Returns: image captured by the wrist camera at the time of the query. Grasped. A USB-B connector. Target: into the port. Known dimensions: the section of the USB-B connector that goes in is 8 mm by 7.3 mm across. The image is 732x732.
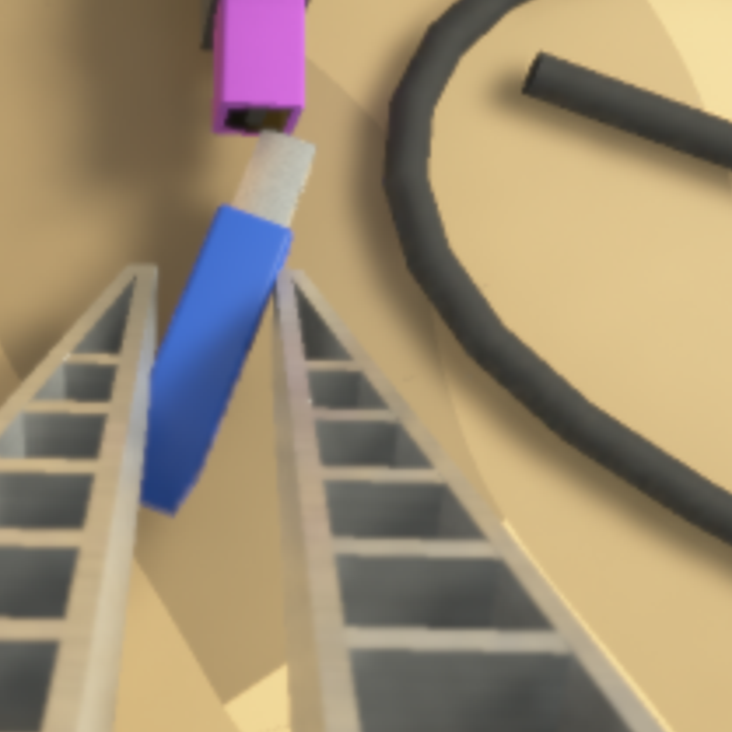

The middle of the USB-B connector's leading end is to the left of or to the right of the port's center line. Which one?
Right

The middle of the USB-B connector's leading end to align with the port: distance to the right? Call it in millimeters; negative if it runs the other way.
-4.1

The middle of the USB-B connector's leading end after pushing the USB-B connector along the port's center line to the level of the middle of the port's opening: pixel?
(288, 127)

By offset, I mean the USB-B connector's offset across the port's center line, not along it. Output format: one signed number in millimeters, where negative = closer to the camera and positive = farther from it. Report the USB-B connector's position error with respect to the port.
2.5

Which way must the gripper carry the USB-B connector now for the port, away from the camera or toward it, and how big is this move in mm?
Toward the camera, 2.5 mm.

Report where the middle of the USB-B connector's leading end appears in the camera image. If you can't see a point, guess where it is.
(287, 147)

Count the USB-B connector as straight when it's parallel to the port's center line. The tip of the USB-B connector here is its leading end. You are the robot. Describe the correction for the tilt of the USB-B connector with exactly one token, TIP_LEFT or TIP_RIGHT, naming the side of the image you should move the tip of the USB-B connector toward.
TIP_LEFT

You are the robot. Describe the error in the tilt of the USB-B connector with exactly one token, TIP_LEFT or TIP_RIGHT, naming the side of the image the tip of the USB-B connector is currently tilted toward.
TIP_RIGHT

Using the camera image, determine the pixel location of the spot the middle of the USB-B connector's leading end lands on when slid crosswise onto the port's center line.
(256, 139)

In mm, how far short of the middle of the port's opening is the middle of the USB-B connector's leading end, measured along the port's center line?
2.6 mm

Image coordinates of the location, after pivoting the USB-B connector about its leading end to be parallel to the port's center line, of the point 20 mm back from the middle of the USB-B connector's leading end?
(285, 297)

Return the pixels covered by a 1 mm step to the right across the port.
7.8
